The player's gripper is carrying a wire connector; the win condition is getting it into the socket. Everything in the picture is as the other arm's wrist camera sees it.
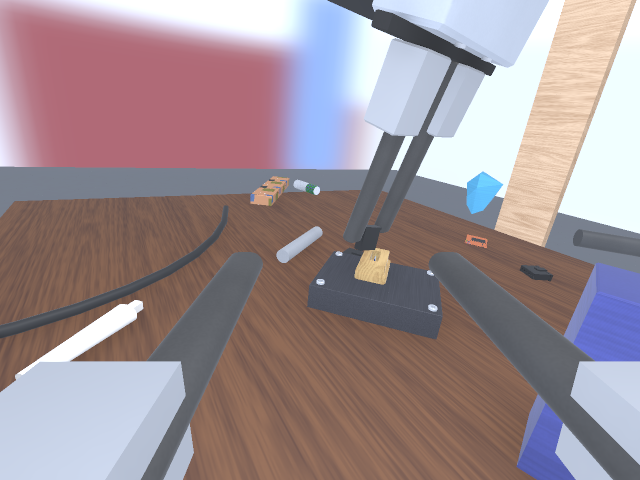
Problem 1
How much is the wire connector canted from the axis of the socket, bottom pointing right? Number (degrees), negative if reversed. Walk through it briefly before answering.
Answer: Bottom at (364, 249)
10 mm back along its center line: (368, 235)
If it were straight, that would be at (367, 235)
The difference has a component of 1.2 px right
At about 1.48 px/mm, that's 1.2 / 1.48 = 0.8 mm
Its upper end leans asin(0.8 / 10) = 5° that way, so its bottom points left
Answer: -5

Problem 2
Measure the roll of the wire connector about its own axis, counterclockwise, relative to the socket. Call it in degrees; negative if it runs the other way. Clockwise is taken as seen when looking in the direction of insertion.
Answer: -28

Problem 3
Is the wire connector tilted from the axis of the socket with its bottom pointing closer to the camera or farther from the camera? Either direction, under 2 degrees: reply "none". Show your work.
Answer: Bottom at (364, 249)
10 mm back along its center line: (368, 235)
If it were straight, that would be at (367, 235)
The difference has a component of 0.8 px farther from the camera
At about 0.47 px/mm, that's 0.8 / 0.47 = 1.7 mm
Its upper end leans asin(1.7 / 10) = 10° that way, so its bottom points closer to the camera
Answer: Closer

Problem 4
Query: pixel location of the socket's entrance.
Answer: (375, 255)

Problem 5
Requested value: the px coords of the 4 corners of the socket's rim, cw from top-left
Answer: (373, 250), (381, 251), (378, 261), (369, 259)

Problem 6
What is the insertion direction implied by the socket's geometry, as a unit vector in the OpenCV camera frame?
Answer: [-0.10, 0.93, 0.35]

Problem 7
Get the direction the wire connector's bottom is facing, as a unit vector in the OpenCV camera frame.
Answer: [-0.21, 0.95, 0.21]

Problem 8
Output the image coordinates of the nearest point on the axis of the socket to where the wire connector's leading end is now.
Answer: (376, 251)

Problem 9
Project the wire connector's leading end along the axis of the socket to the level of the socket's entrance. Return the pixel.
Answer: (364, 252)
